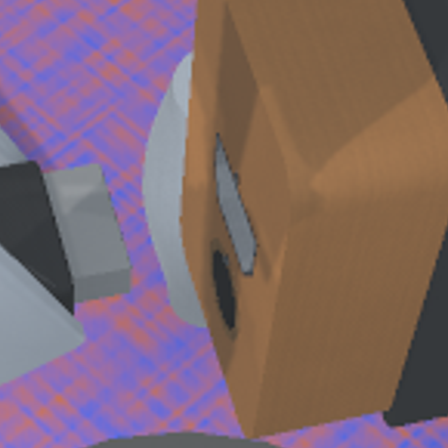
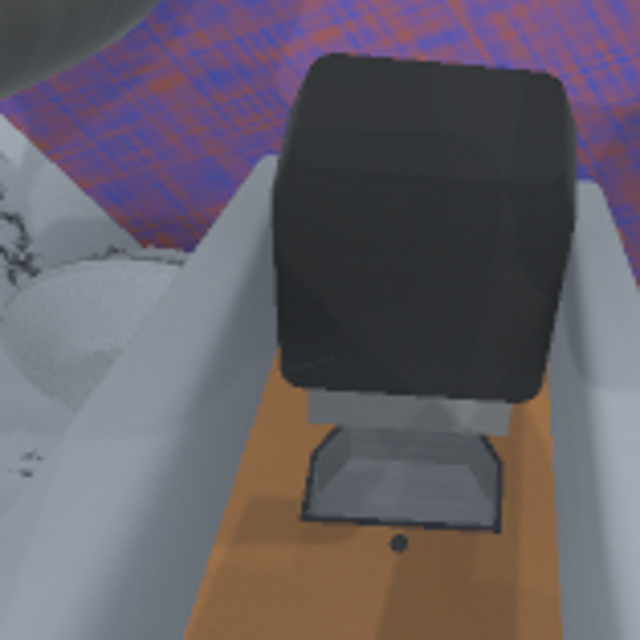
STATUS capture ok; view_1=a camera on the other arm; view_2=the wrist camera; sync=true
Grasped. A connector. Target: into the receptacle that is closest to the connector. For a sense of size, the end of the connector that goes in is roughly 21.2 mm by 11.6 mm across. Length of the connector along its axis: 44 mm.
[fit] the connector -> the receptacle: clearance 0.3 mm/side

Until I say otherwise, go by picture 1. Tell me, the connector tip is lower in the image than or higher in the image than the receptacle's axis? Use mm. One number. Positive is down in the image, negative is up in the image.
0.0

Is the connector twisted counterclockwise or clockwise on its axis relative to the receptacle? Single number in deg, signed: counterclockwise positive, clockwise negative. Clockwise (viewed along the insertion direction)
0
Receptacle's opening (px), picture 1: [233, 212]
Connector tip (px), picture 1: [115, 235]
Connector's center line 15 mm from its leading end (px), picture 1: [26, 253]
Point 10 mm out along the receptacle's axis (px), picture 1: [175, 224]
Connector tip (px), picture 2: [413, 381]
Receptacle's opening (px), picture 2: [406, 470]
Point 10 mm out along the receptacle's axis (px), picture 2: [410, 428]
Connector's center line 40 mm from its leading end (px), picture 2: [431, 146]
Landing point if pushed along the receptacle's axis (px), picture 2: [406, 470]
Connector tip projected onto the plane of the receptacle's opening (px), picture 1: [233, 212]
